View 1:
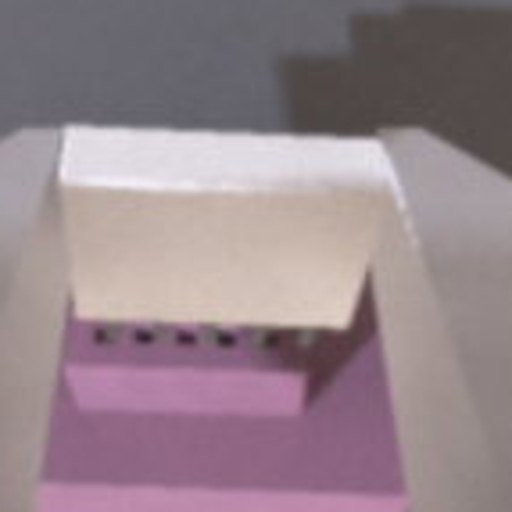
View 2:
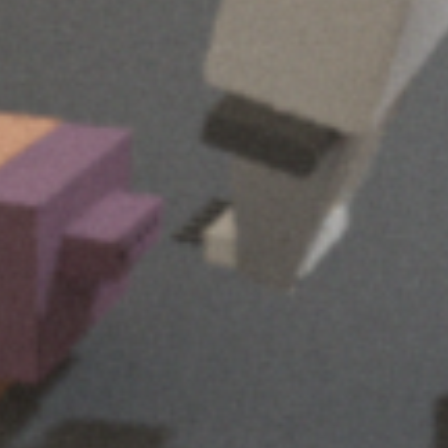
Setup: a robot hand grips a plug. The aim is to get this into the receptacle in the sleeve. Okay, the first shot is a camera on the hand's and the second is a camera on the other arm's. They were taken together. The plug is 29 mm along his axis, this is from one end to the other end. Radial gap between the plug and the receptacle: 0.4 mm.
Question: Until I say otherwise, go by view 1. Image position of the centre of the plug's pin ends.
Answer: (208, 337)
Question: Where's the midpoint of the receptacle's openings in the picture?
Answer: (187, 335)
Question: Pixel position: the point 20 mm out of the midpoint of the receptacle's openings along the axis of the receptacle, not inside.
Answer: (177, 238)
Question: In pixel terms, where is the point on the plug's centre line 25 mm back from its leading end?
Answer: (224, 187)
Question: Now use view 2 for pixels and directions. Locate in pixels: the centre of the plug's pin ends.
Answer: (193, 217)
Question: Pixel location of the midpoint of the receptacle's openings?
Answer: (140, 239)
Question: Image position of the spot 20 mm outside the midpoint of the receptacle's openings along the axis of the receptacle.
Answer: (230, 251)
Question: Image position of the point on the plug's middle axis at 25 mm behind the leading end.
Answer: (308, 236)
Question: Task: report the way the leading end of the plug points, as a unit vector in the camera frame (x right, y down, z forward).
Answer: [-0.90, -0.14, 0.42]
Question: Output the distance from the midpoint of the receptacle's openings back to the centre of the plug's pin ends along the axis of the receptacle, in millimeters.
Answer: 12.8 mm
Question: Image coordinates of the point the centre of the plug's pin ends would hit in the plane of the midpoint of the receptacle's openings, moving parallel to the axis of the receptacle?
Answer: (134, 210)
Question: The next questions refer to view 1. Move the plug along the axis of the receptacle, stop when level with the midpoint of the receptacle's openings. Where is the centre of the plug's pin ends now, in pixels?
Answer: (212, 392)
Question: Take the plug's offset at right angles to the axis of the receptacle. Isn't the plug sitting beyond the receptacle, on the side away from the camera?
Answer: No
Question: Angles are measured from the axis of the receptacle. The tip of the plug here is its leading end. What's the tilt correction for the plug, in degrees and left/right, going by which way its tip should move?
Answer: 5.0° right
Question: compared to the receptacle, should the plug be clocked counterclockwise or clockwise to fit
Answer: clockwise
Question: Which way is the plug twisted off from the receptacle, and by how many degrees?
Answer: Counterclockwise, 2.7°
